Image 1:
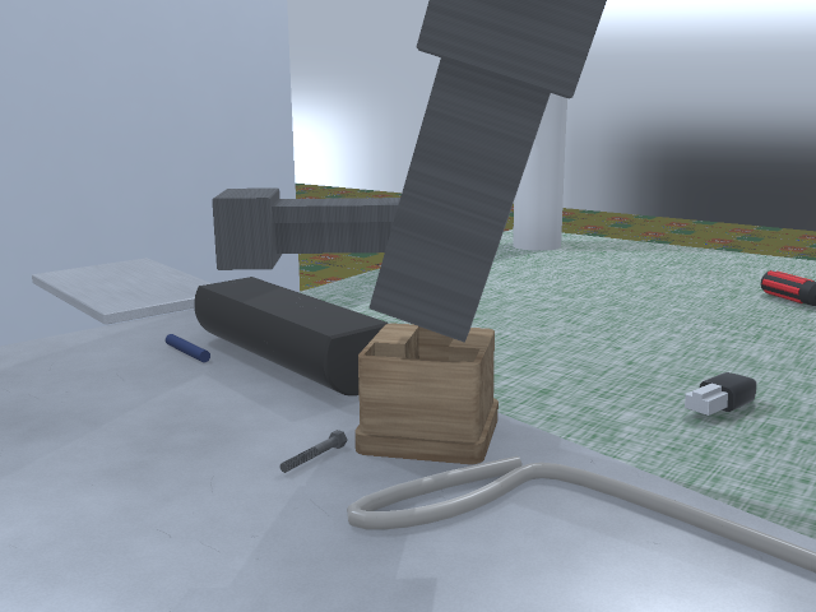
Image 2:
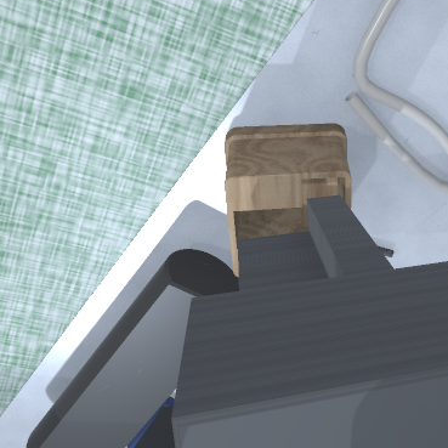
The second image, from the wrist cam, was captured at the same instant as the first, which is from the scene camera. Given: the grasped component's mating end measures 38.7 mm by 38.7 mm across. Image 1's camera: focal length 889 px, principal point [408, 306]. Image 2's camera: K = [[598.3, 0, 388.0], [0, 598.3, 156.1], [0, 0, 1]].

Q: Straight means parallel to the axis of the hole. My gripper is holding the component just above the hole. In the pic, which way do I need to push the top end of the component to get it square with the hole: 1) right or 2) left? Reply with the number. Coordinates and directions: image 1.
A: 2
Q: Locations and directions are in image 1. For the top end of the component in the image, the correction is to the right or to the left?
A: left
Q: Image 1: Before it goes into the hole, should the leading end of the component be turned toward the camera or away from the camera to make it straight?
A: toward
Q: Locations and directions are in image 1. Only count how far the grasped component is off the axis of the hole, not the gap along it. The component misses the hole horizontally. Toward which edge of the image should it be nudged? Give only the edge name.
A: right
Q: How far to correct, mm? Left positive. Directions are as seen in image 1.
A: -1 mm
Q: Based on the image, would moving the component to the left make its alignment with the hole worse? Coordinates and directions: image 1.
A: Yes
